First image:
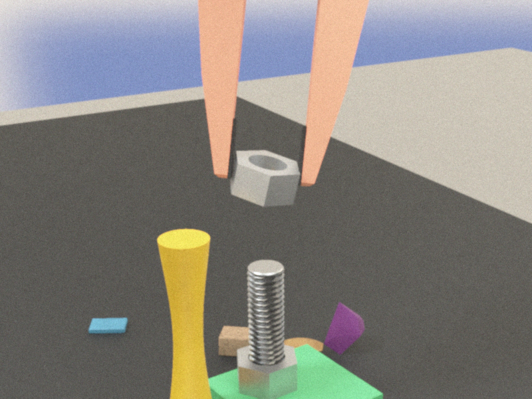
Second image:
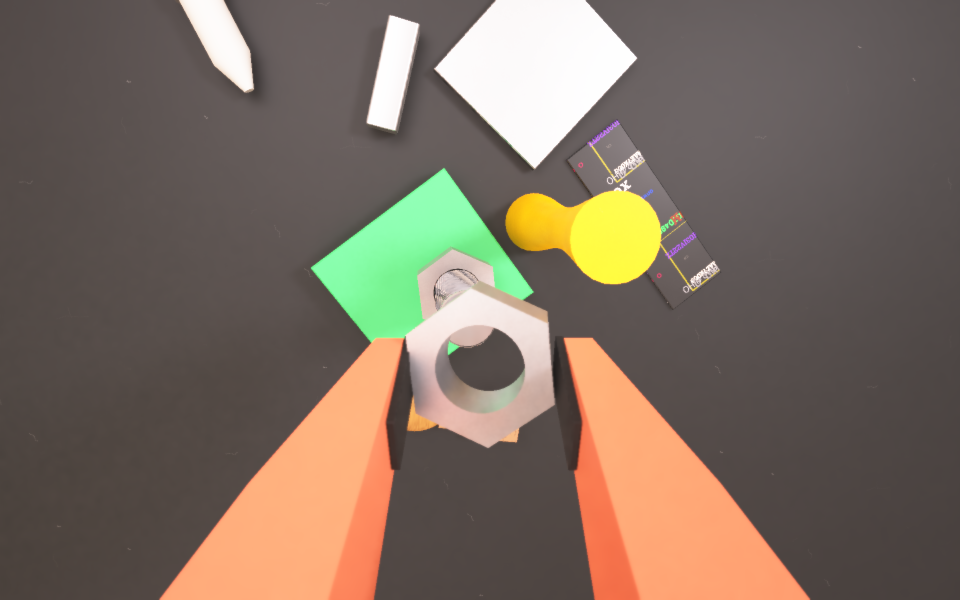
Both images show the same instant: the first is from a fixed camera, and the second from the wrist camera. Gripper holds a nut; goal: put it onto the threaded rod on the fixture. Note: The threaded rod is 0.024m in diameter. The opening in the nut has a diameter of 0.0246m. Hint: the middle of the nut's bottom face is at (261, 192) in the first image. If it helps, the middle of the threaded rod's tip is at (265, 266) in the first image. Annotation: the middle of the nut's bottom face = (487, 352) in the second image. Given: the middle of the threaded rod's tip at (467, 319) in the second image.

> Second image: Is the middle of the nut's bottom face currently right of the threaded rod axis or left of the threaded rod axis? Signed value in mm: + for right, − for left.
2.2

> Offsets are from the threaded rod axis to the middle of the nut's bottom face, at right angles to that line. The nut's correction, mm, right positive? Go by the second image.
-2.2 mm

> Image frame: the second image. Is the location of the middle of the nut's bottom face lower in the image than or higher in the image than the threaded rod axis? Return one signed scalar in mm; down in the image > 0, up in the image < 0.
-0.2

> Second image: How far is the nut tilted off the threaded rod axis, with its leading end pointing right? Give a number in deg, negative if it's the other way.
12.5

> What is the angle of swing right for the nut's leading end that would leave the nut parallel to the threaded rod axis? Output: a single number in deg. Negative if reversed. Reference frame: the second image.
-12.5
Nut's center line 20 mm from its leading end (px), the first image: (267, 163)
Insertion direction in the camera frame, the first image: [0.01, 0.94, 0.34]
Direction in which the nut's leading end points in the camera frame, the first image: [-0.21, 0.91, 0.37]
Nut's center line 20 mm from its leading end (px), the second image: (479, 369)
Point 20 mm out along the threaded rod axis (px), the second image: (471, 330)
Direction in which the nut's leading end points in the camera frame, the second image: [0.12, -0.14, 0.98]
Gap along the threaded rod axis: 50.0 mm
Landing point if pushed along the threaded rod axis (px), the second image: (473, 318)
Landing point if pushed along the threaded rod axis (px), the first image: (262, 266)
